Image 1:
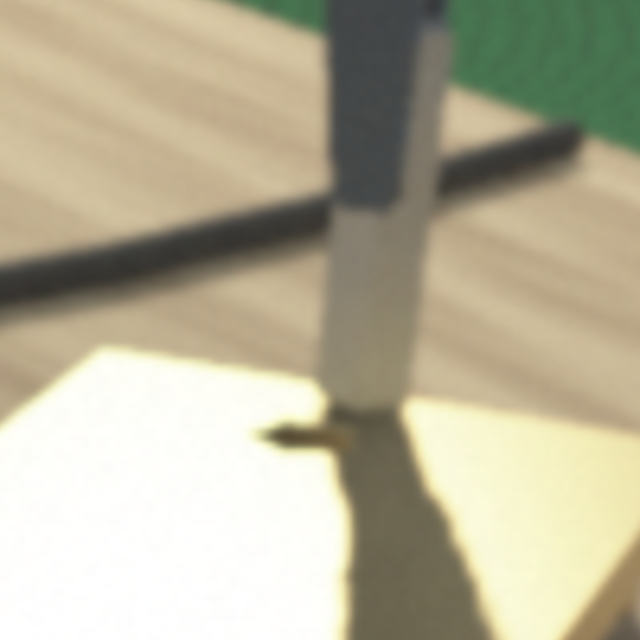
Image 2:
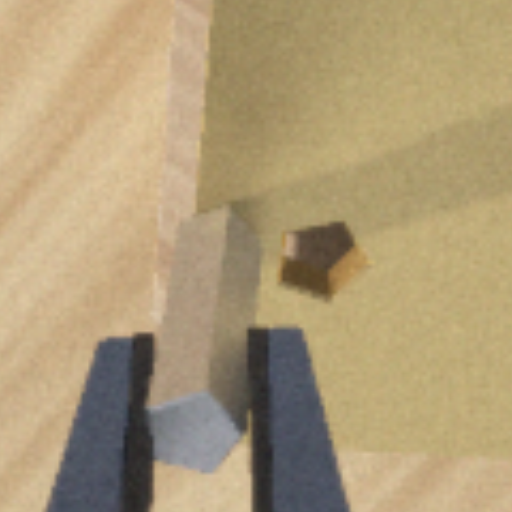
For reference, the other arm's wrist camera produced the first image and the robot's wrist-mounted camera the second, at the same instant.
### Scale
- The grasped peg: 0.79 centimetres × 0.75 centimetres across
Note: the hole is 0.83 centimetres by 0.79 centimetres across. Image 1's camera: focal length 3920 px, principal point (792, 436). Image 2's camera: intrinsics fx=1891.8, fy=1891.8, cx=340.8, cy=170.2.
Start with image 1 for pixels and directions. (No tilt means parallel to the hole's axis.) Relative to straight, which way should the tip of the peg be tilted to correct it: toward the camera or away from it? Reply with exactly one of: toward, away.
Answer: away
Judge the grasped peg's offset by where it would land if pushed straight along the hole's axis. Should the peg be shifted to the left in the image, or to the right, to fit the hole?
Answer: It should be shifted to the left.
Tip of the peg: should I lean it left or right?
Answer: Right.
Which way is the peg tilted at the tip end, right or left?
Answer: Left
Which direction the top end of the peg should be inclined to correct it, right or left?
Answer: It should be inclined to the left.
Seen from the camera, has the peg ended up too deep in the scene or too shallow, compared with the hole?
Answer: Too deep
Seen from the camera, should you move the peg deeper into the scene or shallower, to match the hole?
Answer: Shallower
